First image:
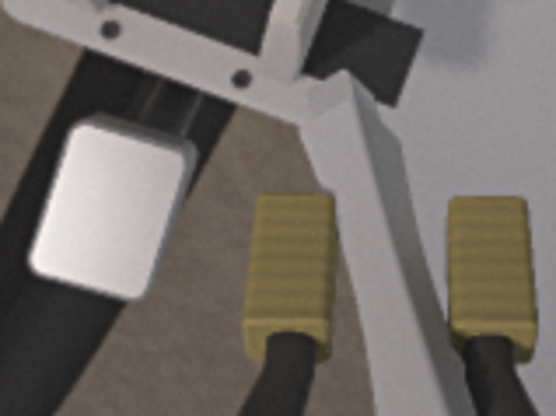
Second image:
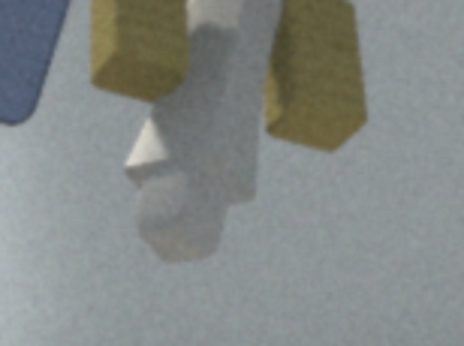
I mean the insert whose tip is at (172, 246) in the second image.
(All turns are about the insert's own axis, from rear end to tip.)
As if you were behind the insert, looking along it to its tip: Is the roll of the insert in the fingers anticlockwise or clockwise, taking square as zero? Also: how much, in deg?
Anticlockwise, 30°
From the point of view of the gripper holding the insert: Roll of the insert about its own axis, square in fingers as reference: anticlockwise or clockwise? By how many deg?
Anticlockwise, 30°
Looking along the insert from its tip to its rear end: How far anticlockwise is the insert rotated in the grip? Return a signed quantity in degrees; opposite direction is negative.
-30
